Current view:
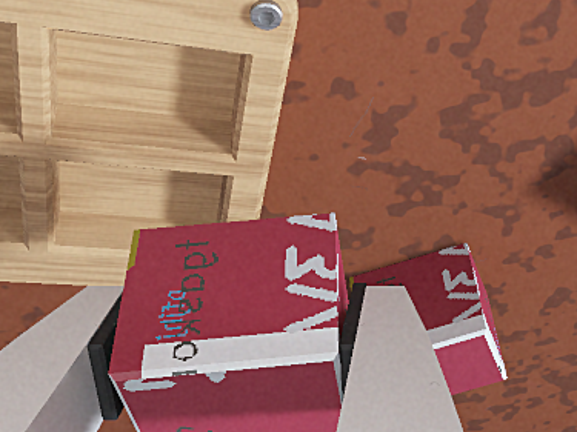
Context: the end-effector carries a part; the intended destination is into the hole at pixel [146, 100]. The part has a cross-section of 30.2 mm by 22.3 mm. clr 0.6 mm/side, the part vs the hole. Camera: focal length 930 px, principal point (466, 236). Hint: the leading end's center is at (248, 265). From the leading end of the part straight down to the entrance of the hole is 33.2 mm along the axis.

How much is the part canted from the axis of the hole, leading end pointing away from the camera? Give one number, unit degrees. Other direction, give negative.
+0.4

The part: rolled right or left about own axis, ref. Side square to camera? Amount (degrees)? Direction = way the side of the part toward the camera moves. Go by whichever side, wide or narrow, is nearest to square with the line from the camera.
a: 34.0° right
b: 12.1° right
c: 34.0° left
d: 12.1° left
d

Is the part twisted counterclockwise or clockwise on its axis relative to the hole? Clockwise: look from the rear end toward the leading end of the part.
counterclockwise

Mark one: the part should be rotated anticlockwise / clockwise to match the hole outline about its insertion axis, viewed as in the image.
clockwise

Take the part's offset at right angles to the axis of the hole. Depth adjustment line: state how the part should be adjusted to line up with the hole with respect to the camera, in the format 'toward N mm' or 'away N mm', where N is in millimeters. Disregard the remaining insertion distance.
toward 5.4 mm

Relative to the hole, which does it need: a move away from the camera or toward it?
toward

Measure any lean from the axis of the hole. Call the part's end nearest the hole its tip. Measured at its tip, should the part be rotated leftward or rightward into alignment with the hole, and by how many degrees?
Leftward, 3.4°

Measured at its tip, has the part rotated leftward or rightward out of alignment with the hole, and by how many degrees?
Rightward, 3.4°
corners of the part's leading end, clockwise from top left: (141, 229), (330, 213), (343, 297), (173, 313)
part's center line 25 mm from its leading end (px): (240, 395)
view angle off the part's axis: 48.5°
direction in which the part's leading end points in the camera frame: [-0.11, -0.73, 0.68]
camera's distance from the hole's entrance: 17.4 cm
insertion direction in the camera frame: [-0.17, -0.73, 0.66]
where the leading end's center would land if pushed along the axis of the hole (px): (245, 129)
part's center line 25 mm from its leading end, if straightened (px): (250, 396)
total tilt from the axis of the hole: 3.4°
